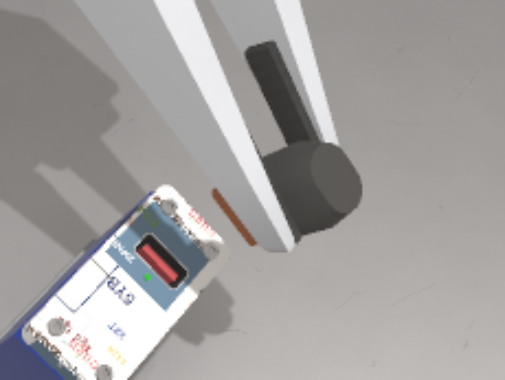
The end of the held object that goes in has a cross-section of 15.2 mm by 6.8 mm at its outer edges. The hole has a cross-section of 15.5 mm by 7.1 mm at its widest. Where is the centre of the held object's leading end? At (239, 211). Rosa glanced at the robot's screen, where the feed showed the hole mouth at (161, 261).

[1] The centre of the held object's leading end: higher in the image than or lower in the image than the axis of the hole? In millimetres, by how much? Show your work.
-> Tip at (239, 211), hole at (161, 261)
Gap along the axis ≈ 41.6 mm
Pushed straight in, it lands at (161, 261)
Its miss has a component of 0.1 px down in the image
Scale that way ≈ 3.61 px/mm
Offset = 0.1 / 3.61 = 0.0 mm
=> 0.0 mm
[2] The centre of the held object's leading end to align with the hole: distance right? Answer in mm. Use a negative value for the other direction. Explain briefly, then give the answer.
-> Tip at (239, 211), hole at (161, 261)
Gap along the axis ≈ 41.6 mm
Pushed straight in, it lands at (161, 261)
Its miss has a component of 0.3 px left
Scale that way ≈ 3.44 px/mm
Offset = 0.3 / 3.44 = 0.1 mm
=> 0.1
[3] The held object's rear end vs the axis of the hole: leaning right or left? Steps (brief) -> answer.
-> Tip at (239, 211)
20 mm back along its center line: (302, 189)
If it were straight, that would be at (291, 177)
The difference has a component of 10.9 px right
At about 4.51 px/mm, that's 10.9 / 4.51 = 2.4 mm
Its rear end leans asin(2.4 / 20) = 7° that way, so its tip points left
=> Right
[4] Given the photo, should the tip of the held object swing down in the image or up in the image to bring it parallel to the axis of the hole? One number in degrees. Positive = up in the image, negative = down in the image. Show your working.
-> Tip at (239, 211)
20 mm back along its center line: (302, 189)
If it were straight, that would be at (291, 177)
The difference has a component of 10.5 px down in the image
At about 4.99 px/mm, that's 10.5 / 4.99 = 2.1 mm
Its rear end leans asin(2.1 / 20) = 6° that way, so its tip points up in the image
=> -6
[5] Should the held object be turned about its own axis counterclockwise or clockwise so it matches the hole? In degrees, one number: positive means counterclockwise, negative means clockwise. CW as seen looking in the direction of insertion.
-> 0
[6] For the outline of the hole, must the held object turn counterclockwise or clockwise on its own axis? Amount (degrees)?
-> 0°
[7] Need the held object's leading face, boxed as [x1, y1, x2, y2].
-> [208, 173, 267, 248]
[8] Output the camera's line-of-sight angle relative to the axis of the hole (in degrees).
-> 29
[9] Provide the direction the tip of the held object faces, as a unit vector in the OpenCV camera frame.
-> [-0.49, 0.04, 0.87]
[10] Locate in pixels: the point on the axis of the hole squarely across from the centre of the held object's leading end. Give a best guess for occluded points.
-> (239, 211)
